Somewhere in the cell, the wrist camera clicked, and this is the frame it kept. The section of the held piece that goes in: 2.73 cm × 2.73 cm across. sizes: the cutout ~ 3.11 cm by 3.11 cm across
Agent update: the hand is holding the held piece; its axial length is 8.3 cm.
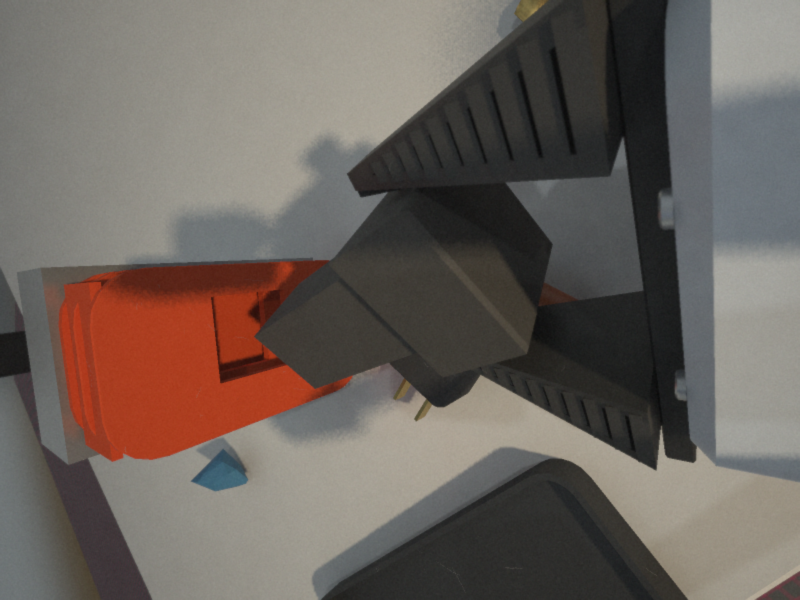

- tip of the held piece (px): (306, 334)
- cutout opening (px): (254, 333)
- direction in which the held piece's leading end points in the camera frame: [-0.64, 0.33, 0.69]
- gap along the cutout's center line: 25.0 mm
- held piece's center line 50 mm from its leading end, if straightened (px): (423, 343)
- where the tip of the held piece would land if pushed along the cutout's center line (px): (265, 331)
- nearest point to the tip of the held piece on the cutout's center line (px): (296, 336)
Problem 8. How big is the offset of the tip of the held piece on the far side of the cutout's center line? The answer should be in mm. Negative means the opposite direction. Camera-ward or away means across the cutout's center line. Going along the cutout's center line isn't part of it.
4.5
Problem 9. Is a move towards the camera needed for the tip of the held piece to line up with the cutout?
yes
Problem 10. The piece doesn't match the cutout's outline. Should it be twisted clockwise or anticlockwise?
clockwise
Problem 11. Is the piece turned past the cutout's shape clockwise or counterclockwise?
counterclockwise
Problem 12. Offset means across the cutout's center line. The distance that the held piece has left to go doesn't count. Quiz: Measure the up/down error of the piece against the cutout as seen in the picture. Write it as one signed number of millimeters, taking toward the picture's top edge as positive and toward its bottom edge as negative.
+0.9 mm
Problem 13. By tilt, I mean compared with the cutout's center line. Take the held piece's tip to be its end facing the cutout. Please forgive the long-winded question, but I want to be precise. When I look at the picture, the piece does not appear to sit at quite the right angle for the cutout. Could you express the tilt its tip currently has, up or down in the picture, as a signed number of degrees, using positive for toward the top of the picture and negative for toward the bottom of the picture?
-18°
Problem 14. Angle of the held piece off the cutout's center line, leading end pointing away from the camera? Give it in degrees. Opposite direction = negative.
12
